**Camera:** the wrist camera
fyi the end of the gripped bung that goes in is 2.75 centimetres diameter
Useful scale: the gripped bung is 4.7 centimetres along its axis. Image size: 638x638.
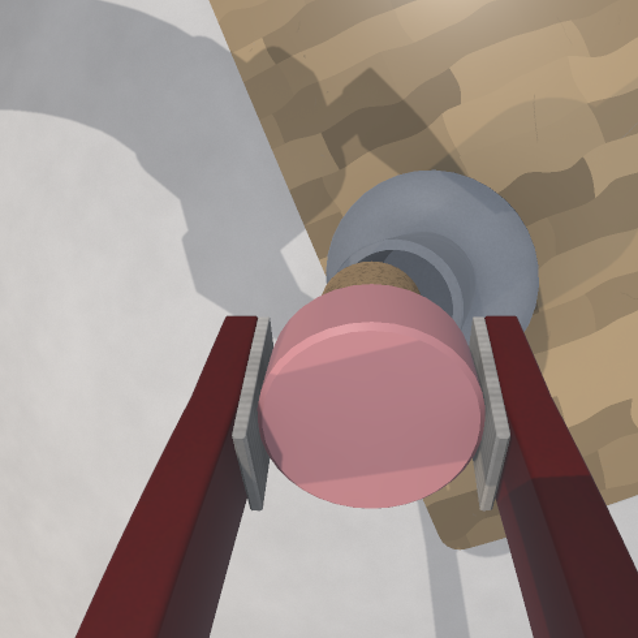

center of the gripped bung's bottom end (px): (371, 309)
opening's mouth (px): (394, 308)
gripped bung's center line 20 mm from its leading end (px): (371, 351)
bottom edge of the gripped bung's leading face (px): (371, 355)
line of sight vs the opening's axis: 15°
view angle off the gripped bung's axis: 25°
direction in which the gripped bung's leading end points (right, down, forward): [0.00, -0.46, 0.89]
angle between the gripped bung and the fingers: 12°

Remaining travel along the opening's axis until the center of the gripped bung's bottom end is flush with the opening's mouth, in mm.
Unclear from nearly end-on: roughly 3 to 19 mm. A side view would settle it.
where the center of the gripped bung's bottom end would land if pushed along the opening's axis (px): (376, 306)
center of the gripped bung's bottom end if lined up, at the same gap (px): (389, 312)

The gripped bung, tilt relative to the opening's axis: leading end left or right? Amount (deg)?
13° left

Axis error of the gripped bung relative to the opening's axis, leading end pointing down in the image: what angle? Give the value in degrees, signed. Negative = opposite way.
-15

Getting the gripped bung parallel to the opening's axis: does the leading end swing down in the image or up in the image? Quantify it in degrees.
15° down
